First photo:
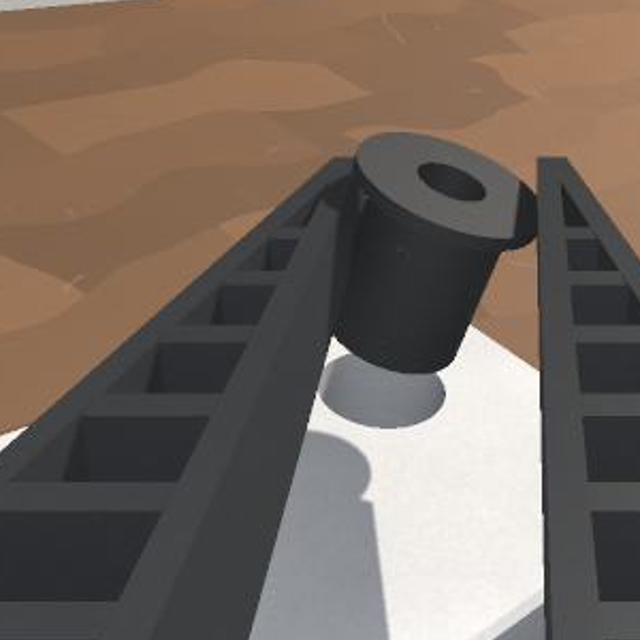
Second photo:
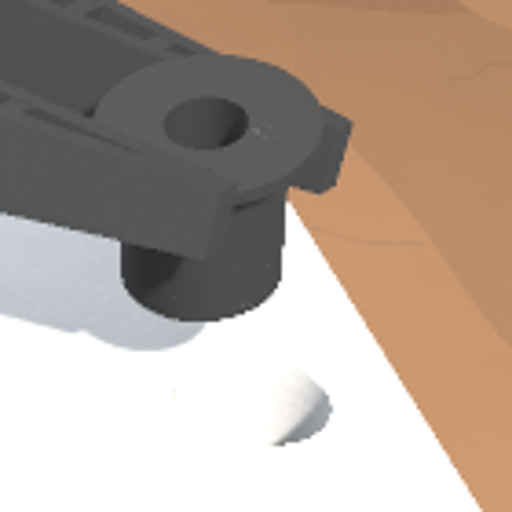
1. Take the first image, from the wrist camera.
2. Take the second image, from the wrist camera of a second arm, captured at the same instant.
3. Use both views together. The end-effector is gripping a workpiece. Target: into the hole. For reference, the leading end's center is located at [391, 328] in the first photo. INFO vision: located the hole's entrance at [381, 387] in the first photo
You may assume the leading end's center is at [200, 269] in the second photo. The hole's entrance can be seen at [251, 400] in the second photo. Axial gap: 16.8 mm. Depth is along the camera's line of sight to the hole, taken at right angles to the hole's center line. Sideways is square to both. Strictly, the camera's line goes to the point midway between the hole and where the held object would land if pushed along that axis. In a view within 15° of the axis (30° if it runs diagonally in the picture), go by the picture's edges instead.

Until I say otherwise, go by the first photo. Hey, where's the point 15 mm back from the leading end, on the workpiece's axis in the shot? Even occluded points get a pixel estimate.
[428, 240]

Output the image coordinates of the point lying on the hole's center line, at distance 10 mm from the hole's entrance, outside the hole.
[390, 332]

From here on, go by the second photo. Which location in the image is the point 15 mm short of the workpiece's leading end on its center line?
[203, 181]

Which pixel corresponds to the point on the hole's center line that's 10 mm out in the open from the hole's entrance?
[263, 337]

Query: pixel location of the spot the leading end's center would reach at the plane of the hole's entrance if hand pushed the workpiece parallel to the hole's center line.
[183, 374]

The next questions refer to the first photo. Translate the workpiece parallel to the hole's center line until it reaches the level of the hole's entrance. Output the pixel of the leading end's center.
[376, 426]

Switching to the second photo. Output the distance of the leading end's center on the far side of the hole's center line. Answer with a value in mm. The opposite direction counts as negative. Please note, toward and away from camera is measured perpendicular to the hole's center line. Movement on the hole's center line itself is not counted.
3.6

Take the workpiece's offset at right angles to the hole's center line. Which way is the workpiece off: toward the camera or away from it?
Away from the camera, 3.6 mm.

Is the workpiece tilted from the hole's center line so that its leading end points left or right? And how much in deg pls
5 degrees right

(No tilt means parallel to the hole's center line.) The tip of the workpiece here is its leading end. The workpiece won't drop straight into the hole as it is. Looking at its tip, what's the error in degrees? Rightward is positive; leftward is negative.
+5°

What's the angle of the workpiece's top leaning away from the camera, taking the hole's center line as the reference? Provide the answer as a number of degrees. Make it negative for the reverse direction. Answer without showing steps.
-11
